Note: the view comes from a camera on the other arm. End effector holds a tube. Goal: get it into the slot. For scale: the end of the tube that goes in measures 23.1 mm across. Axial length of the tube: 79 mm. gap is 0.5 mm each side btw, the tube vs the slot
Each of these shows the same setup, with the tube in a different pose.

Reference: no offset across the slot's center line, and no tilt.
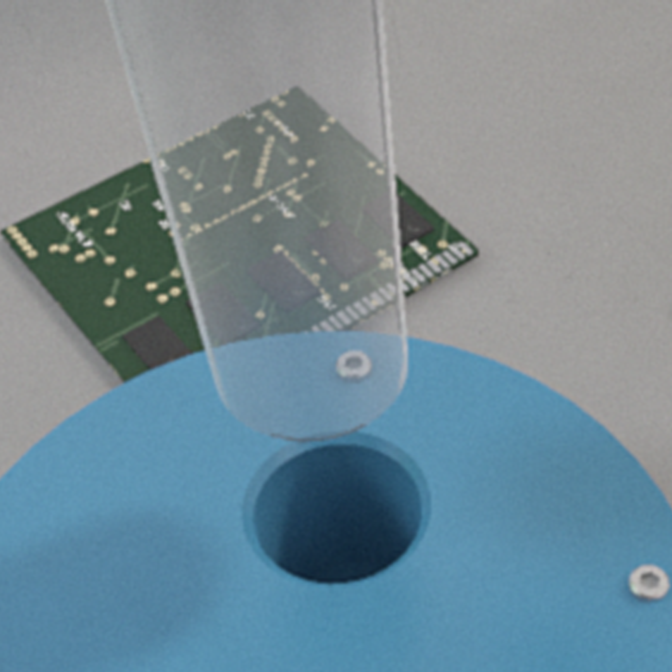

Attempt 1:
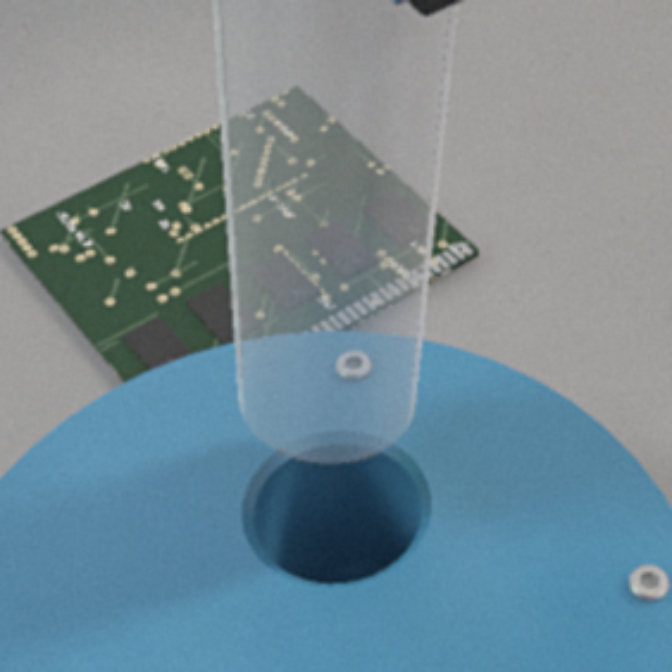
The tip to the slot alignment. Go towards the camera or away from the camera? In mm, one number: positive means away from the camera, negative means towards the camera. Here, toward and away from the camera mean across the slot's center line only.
-5.9
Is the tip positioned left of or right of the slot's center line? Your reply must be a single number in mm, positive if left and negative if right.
-1.2
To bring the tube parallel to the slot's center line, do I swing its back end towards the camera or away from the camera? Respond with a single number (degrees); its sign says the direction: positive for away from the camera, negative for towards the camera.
-3
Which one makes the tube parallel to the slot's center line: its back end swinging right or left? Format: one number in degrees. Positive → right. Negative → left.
-7

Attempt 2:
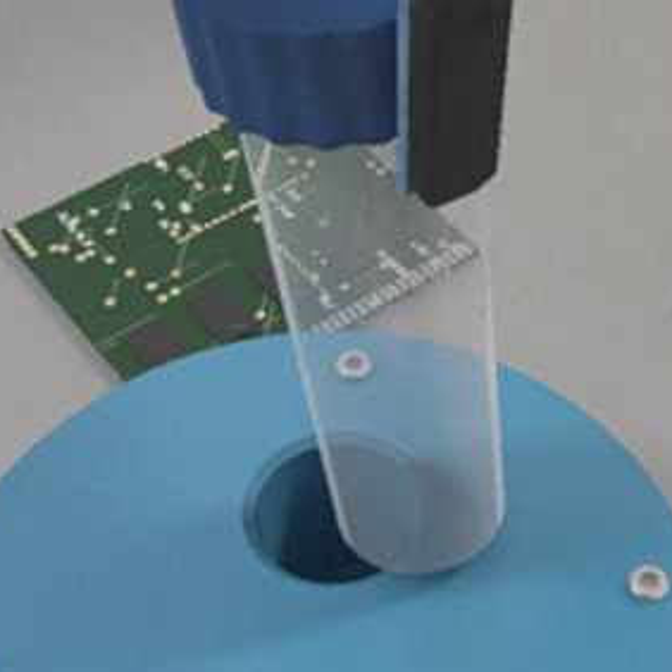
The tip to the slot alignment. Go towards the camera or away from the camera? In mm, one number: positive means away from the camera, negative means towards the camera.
+3.8
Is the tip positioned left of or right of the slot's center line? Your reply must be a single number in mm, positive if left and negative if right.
-11.7
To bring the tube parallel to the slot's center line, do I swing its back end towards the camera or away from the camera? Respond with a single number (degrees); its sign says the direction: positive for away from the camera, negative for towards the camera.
-4
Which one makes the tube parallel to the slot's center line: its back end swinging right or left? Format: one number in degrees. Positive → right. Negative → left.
+3

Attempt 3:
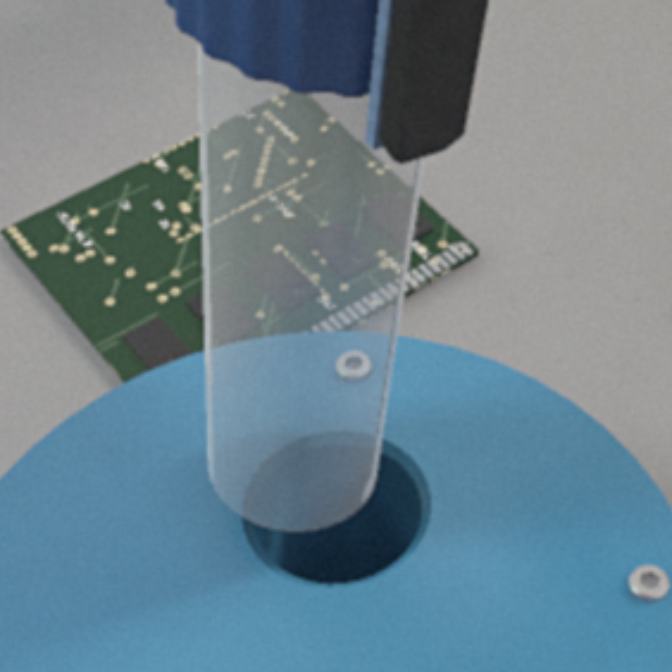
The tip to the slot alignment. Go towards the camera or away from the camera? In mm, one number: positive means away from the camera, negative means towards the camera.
-4.6
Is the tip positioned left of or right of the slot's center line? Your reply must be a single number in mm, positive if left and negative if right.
+5.0
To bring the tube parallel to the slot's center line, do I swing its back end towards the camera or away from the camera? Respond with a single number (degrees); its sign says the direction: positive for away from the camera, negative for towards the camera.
-2
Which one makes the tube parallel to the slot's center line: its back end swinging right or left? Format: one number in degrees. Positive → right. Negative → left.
-10

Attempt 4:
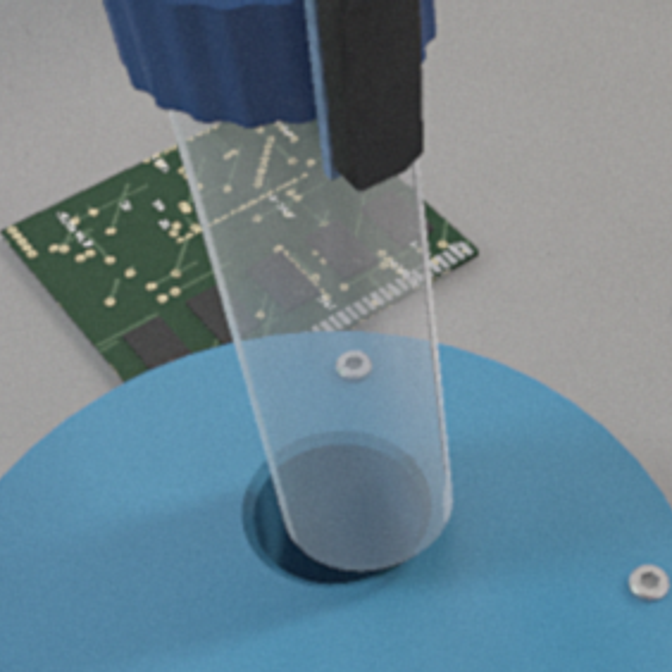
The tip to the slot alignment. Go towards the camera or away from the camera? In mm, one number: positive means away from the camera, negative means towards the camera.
+3.4
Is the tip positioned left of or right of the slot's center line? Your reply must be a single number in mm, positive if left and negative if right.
-4.4
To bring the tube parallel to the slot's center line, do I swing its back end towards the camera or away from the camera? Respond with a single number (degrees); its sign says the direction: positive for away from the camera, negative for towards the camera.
-5
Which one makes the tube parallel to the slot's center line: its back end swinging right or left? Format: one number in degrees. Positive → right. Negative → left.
+2

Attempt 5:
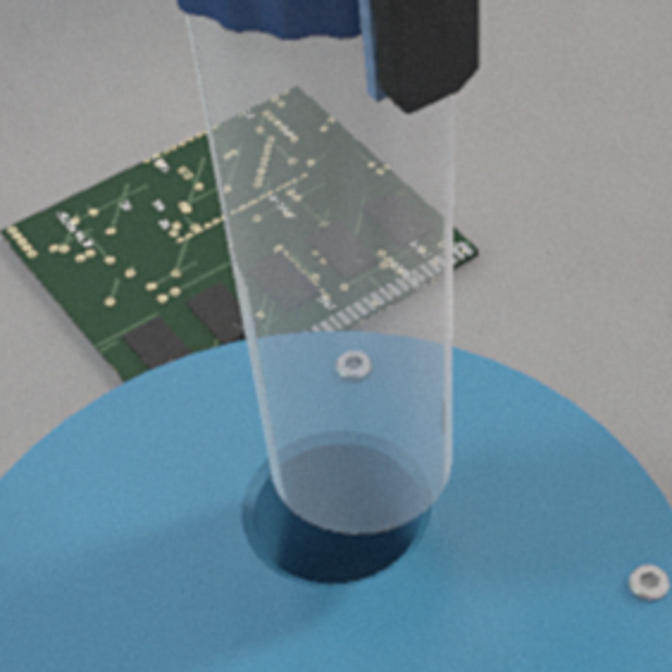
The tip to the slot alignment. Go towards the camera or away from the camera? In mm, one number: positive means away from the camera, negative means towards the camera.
+4.2
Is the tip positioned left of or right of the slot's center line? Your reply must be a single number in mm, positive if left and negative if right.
-4.2
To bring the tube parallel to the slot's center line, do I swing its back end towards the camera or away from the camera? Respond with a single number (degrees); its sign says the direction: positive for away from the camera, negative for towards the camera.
-3
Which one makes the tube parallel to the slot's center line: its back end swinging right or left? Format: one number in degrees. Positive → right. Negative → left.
-2

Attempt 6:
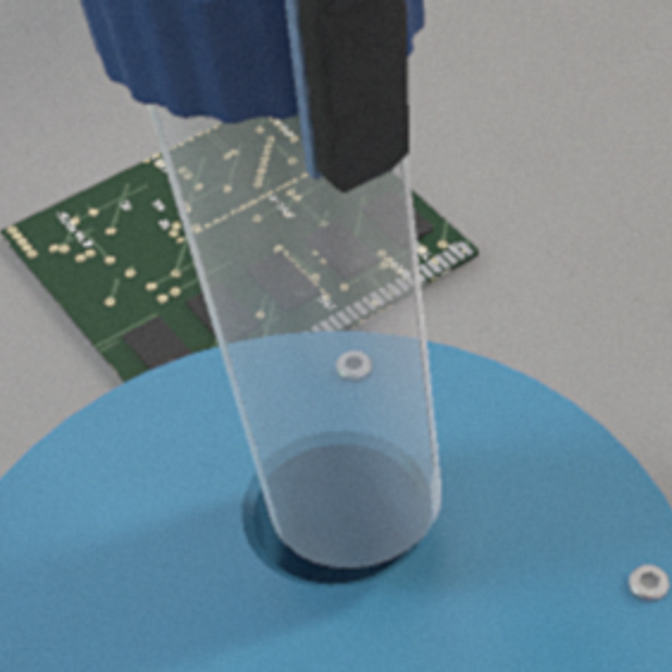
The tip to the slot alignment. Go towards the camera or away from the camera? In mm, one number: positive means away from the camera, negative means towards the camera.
+4.3
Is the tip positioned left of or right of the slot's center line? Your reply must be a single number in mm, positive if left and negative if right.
-2.8
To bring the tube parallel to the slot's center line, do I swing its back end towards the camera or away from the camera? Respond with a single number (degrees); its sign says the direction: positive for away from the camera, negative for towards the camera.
-4
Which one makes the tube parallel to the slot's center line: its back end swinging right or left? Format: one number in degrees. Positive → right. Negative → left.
+2

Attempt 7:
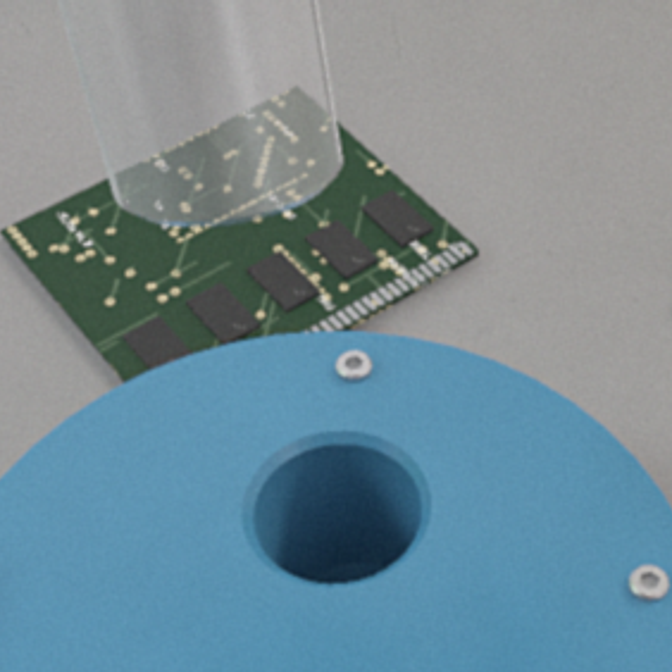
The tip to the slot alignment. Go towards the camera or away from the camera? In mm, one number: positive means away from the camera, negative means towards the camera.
-2.8
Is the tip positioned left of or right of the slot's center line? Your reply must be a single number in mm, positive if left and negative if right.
+4.8
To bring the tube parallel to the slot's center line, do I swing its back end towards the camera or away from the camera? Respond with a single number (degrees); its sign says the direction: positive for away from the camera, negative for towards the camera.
-20
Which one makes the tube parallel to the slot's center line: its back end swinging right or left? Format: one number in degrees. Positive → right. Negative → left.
0
